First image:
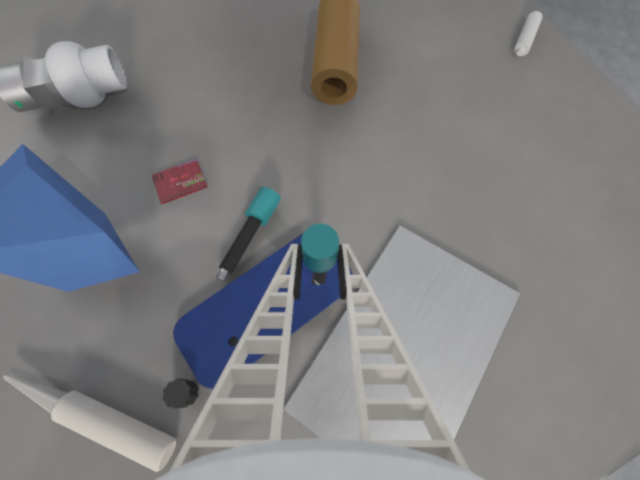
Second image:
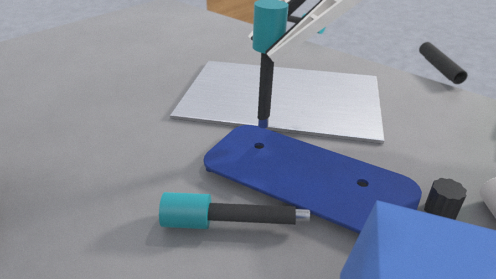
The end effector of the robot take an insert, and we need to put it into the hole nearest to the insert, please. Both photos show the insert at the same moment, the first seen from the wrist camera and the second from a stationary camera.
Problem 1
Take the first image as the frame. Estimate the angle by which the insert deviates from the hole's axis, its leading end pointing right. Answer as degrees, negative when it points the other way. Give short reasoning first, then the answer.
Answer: Leading end at [319, 280]
50 mm back along its center line: [320, 251]
If it were straight, that would be at [319, 247]
The difference has a component of 0.9 px right
At about 2.32 px/mm, that's 0.9 / 2.32 = 0.4 mm
Its upper end leans asin(0.4 / 50) = 0° that way
=> 0

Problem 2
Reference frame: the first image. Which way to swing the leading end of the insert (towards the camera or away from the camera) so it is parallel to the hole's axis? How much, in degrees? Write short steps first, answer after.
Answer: Leading end at [319, 280]
50 mm back along its center line: [320, 251]
If it were straight, that would be at [319, 247]
The difference has a component of 4.5 px towards the camera
At about 2.16 px/mm, that's 4.5 / 2.16 = 2.1 mm
Its upper end leans asin(2.1 / 50) = 2° that way, so its leading end points away from the camera
=> 2° towards

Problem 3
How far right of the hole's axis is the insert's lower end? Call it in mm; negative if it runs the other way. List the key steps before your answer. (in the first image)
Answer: Leading end at [319, 280], hole at [315, 280]
Gap along the axis ≈ 11.0 mm
Pushed straight in, it lands at [319, 285]
Its miss has a component of 3.3 px right
Scale that way ≈ 1.7 px/mm
Offset = 3.3 / 1.7 = 1.9 mm
=> 1.9

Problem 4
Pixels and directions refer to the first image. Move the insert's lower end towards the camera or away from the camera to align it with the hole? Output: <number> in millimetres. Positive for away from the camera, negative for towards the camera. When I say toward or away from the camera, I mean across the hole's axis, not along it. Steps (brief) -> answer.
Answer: The first image: leading end at [319, 280], hole at [315, 280]
The second image: leading end at [263, 125], hole at [259, 145]
Let g be the gap along the axis, d the offset away from the first image's camera, and s the offset to the right in the first image
s ≈ 2.0 mm
In the first image it looks 0.2 mm out along the axis: 0.28 g + 0.96 d - 0.02 s = 0.2
In the second image it looks 10.6 mm out along the axis: 0.8 g - 0.25 d + 0.54 s = 10.6
Solving: g = 11.0 mm, d = -3.0 mm
=> 3.0

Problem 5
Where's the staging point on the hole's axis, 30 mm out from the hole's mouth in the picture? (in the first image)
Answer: [315, 264]

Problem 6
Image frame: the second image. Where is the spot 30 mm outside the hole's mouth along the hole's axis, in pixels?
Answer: [260, 97]

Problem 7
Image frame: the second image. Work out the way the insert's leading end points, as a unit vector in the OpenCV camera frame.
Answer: [-0.03, 0.82, 0.57]

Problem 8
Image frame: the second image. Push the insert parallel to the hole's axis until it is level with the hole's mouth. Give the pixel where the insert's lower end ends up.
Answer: [262, 142]

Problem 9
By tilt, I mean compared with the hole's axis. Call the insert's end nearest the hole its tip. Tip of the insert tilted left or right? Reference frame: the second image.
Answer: Left
